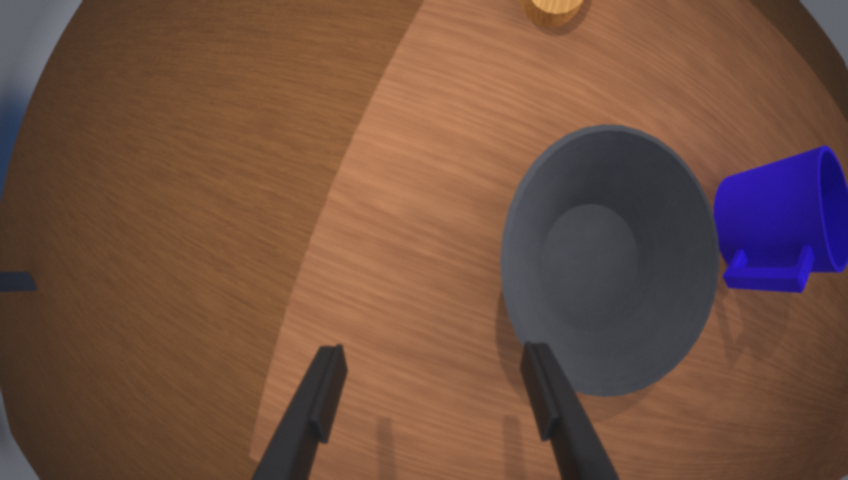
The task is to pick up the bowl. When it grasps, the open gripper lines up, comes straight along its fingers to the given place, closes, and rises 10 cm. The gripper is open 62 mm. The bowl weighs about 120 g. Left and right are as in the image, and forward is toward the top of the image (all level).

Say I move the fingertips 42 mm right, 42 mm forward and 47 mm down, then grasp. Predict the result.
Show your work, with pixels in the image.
Open fingertips: (455, 245) and (574, 243)
Their height above the table: 31 mm
Way in: clear.
The fingers overlap it by 22 mm from their tips.
Width at the pads: 16 mm
Once gripped, the pads press on it about 20° from head-on.
Weight: about 120 g
Center of mass: (607, 260)
That's more twist than the pads can resist.
Answer: It swings in the fingers, since they grip too far from its center of mass.
